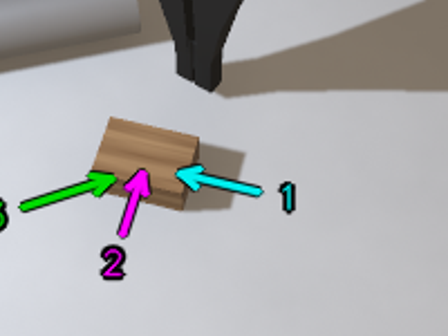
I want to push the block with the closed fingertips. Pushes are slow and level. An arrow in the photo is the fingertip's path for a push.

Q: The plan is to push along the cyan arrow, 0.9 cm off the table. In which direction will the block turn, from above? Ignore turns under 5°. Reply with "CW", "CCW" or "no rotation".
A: no rotation
